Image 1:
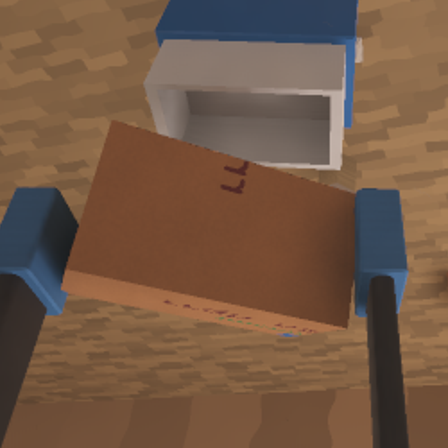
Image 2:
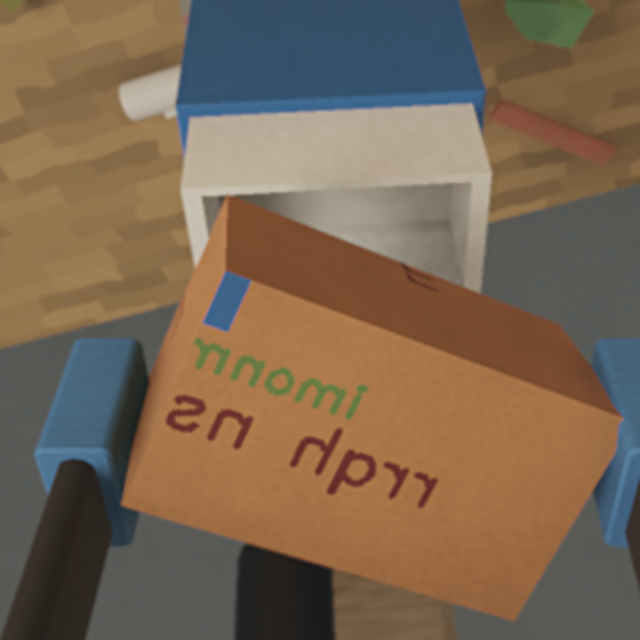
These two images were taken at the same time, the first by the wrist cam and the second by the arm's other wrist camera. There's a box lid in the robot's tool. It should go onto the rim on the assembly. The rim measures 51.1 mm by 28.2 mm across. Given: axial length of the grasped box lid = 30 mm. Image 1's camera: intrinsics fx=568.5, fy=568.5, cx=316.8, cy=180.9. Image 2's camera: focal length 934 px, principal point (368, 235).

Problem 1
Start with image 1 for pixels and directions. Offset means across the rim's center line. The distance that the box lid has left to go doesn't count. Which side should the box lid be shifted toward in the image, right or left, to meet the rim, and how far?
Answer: Right, 2.0 mm
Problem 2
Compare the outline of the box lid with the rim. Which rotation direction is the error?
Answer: Clockwise
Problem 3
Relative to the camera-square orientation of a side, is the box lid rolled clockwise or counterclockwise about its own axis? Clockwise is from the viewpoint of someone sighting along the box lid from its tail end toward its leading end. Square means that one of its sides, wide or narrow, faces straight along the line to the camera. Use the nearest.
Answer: clockwise
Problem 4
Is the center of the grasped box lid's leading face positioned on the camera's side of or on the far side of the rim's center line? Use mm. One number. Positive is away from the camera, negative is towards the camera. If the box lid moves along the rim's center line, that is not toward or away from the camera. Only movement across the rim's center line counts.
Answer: -2.5
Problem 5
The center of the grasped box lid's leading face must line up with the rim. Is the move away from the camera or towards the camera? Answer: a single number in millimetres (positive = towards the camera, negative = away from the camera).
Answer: -2.5
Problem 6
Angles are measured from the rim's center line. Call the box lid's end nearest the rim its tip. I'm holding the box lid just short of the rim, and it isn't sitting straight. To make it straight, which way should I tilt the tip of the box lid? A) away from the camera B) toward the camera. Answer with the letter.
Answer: A
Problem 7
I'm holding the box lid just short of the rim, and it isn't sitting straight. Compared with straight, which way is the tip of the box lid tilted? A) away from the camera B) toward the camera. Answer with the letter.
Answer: B
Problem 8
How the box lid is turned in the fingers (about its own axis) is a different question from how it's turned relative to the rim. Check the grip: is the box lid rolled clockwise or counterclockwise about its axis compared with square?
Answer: clockwise
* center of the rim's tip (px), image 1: (247, 129)
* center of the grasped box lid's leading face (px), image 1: (225, 182)
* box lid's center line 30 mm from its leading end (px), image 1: (198, 307)
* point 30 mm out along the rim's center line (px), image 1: (227, 213)
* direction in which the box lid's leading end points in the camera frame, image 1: [0.14, -0.92, 0.37]
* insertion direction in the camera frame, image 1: [0.08, -0.72, 0.69]
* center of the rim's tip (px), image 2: (340, 244)
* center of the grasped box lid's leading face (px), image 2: (355, 354)
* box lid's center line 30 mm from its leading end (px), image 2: (383, 460)
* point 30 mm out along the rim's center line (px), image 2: (349, 376)
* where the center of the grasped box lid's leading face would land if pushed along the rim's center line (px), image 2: (347, 256)
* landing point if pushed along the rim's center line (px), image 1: (241, 120)
